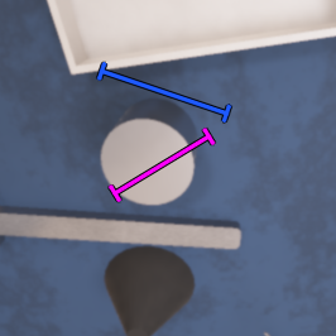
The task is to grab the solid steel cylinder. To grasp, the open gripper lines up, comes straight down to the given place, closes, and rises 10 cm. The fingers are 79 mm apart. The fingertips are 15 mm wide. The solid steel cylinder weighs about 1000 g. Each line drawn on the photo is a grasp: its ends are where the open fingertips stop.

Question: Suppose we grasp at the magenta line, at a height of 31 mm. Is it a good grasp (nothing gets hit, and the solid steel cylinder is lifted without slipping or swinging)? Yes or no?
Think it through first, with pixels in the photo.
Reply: Open fingertips: (114, 193) and (208, 136)
Way in: clear.
The fingers overlap it by 18 mm from their tips.
Width at the pads: 57 mm
Once gripped, the pads press on it about 5° from head-on.
Weight: about 1000 g
Center of mass: (153, 150), 10 mm horizontally from the middle of where it's gripped
The pads can hold that.
Answer: Yes
